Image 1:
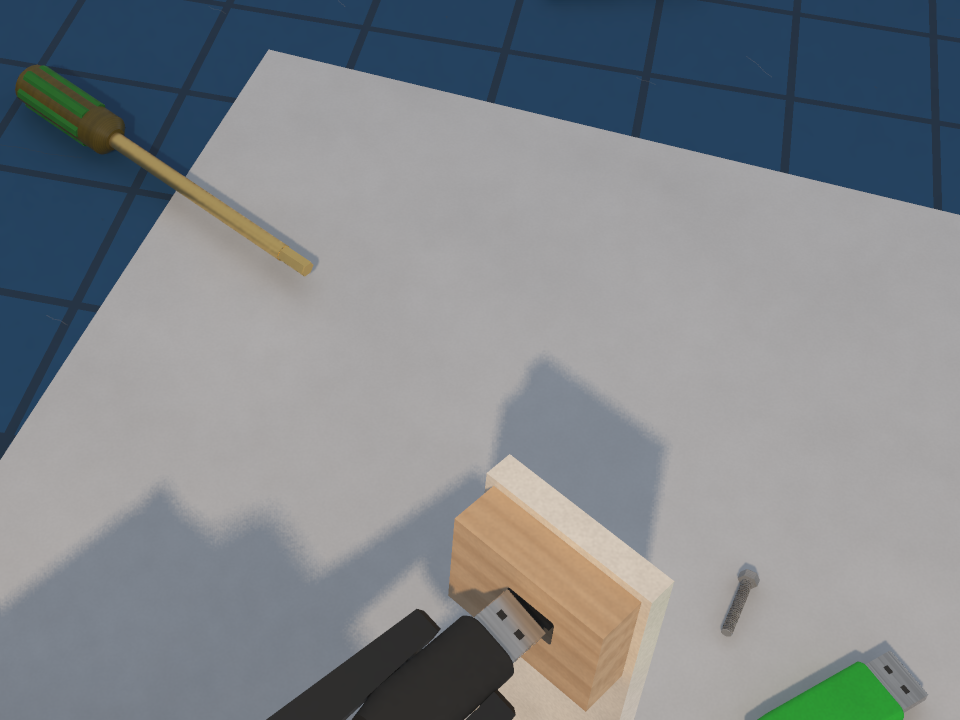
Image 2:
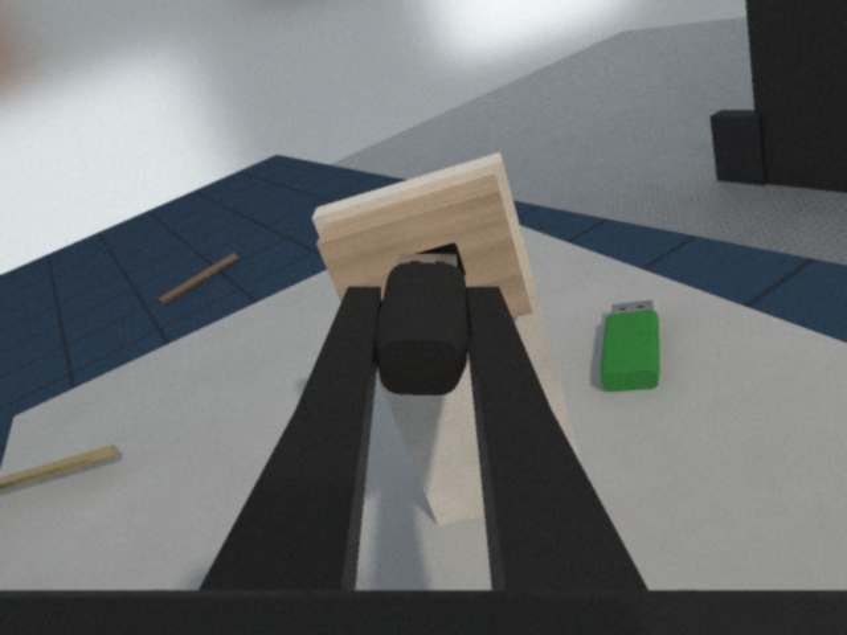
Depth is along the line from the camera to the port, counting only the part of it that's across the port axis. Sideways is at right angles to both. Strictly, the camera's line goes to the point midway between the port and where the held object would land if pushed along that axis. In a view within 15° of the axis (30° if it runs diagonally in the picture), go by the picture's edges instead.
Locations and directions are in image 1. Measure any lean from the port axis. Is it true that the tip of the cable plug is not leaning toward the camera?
Yes

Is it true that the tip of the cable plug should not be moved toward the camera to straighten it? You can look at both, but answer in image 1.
No

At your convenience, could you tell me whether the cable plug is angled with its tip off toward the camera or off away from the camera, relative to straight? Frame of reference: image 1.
Away

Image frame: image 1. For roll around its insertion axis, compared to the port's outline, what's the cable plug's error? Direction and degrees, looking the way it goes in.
Clockwise 17°

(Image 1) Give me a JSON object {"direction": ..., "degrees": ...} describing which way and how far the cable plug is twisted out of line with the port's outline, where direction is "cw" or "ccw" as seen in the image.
{"direction": "cw", "degrees": 17}

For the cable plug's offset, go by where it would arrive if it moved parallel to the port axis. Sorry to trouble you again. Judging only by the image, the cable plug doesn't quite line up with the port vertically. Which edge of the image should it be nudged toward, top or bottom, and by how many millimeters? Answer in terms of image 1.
Bottom, 1 mm
